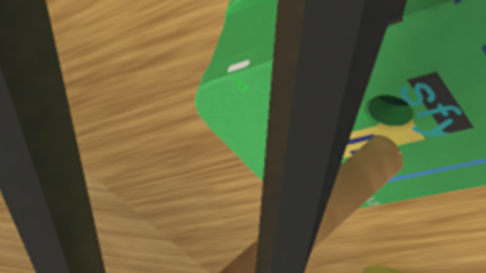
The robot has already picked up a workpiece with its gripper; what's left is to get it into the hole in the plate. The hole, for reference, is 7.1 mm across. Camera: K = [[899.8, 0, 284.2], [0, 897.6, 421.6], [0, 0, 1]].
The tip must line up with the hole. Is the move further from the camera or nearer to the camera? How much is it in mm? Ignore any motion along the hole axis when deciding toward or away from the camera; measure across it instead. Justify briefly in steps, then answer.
Tip at [388, 151], hole at [389, 113]
Gap along the axis ≈ 6.7 mm
Pushed straight in, it lands at [398, 115]
Its miss has a component of 0.2 px further from the camera
Scale that way ≈ 4.33 px/mm
Offset = 0.2 / 4.33 = 0.0 mm
So: 0.0 mm
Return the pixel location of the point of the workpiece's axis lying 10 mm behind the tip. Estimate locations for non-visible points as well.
[343, 192]
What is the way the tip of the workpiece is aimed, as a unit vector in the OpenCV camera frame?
[0.70, -0.67, 0.24]
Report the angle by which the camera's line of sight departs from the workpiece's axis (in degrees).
60
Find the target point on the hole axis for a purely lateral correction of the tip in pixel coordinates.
[380, 149]
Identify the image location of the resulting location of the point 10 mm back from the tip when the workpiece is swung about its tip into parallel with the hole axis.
[373, 206]
